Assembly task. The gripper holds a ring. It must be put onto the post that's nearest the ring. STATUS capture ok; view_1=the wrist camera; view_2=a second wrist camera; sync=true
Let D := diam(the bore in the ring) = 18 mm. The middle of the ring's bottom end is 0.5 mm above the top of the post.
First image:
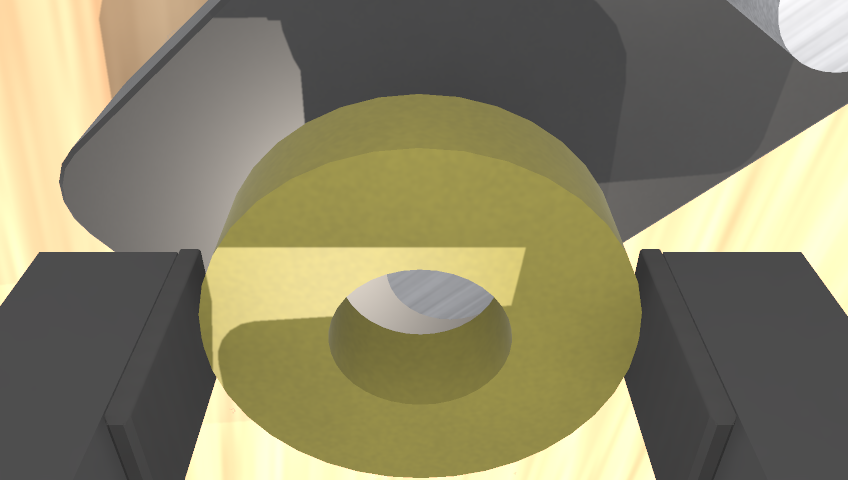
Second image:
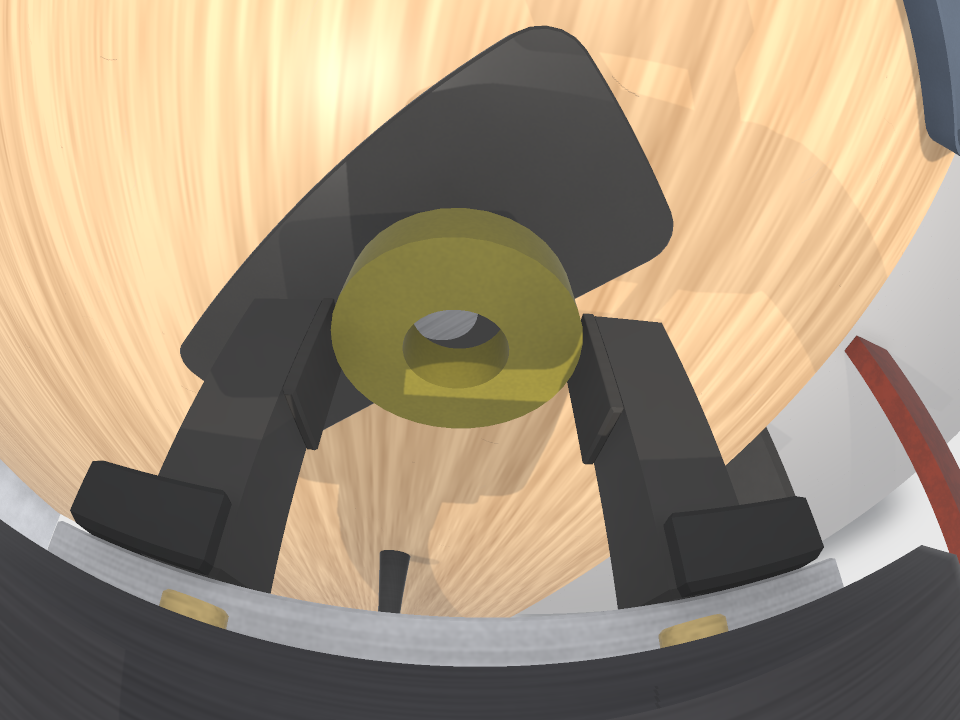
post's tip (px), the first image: [451, 269]
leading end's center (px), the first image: [420, 274]
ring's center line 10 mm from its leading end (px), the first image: [420, 336]
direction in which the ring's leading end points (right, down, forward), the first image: [0.00, -0.58, 0.81]
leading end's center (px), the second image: [458, 313]
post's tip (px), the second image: [439, 311]
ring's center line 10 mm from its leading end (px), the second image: [455, 349]
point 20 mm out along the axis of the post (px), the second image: [429, 391]
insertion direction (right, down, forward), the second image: [0.01, -0.70, 0.71]
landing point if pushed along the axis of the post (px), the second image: [458, 311]
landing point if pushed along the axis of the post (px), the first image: [420, 271]

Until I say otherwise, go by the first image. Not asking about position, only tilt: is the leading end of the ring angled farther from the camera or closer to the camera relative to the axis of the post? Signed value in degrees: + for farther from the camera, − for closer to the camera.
0

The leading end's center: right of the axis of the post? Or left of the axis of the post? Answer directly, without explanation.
left

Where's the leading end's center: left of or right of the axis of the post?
left

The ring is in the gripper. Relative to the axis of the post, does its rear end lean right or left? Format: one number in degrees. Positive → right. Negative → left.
-1
